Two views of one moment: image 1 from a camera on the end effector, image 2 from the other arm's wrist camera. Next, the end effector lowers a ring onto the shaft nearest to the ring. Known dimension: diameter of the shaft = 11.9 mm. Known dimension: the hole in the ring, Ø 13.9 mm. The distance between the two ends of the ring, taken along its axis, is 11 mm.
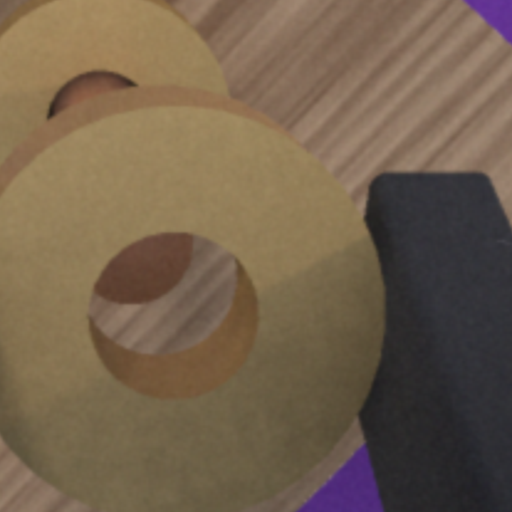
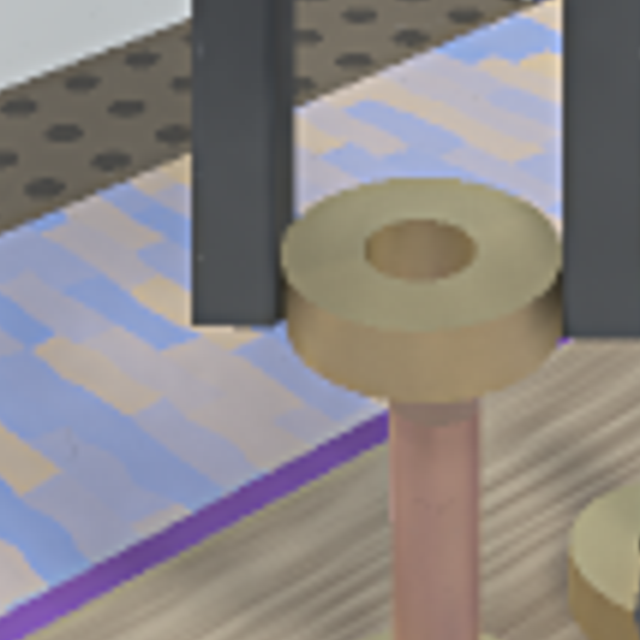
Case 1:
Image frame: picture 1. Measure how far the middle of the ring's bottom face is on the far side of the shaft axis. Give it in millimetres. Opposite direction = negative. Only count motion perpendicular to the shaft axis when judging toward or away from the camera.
-0.6
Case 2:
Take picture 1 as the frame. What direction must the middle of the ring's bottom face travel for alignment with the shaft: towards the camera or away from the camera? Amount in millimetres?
0.6 mm away
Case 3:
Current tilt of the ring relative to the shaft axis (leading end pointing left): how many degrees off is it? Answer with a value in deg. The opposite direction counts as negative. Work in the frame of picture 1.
2
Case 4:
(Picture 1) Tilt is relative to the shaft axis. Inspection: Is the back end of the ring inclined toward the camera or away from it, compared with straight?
The back end is inclined 2° toward the camera.
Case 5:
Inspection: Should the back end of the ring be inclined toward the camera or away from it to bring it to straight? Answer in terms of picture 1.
The back end should be inclined 2° away from the camera.
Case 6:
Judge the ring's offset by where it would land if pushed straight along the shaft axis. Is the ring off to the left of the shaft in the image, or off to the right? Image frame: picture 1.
It's off to the right.
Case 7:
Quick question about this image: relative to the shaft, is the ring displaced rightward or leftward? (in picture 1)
It's displaced rightward.
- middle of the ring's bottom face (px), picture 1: (158, 277)
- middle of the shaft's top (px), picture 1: (131, 245)
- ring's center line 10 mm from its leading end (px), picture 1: (172, 312)
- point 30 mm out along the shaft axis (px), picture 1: (162, 365)
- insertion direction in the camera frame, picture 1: [0.00, -0.12, 0.99]
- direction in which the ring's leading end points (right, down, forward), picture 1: [-0.02, -0.07, 1.00]
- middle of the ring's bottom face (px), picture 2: (422, 321)
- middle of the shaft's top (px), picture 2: (434, 399)
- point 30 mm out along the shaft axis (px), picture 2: (433, 198)
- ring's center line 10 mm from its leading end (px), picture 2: (420, 256)
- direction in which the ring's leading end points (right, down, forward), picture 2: [0.11, 0.88, 0.46]
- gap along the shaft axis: 12.6 mm
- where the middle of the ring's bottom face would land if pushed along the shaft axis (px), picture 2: (423, 403)
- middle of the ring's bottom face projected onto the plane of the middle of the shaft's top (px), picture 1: (145, 235)
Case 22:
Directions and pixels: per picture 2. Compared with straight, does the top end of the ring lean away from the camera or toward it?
toward
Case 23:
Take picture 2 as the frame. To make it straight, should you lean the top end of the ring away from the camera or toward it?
away
